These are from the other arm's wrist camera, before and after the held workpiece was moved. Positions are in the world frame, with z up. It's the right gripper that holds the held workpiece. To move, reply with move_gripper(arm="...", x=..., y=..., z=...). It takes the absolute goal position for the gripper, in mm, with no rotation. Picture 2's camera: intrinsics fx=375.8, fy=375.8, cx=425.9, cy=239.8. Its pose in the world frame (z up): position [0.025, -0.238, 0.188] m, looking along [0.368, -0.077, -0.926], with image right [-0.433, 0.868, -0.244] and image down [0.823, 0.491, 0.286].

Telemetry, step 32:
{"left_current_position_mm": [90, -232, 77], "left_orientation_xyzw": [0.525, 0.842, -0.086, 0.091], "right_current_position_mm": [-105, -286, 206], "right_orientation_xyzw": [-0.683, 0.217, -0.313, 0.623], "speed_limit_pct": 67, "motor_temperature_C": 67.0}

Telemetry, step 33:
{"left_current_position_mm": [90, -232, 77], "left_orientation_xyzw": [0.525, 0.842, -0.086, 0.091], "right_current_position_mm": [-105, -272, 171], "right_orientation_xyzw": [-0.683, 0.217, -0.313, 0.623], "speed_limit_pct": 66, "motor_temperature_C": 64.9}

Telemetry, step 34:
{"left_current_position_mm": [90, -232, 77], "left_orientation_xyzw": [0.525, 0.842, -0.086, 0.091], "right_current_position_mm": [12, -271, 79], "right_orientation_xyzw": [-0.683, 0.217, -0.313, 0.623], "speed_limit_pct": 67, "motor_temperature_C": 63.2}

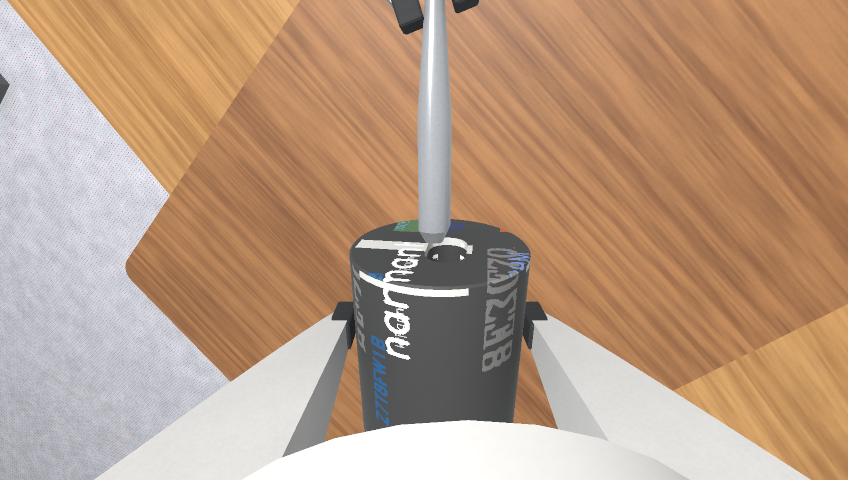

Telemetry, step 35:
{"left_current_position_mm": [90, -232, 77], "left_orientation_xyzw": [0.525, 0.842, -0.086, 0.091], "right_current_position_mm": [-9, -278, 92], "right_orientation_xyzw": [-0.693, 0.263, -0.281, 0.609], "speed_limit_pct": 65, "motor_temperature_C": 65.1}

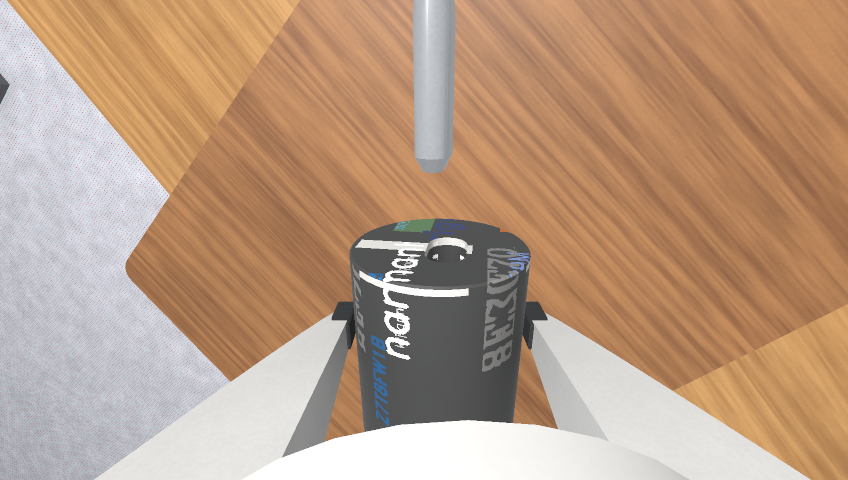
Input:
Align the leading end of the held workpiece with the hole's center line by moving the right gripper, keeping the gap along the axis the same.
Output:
move_gripper(arm="right", x=-11, y=-275, z=92)
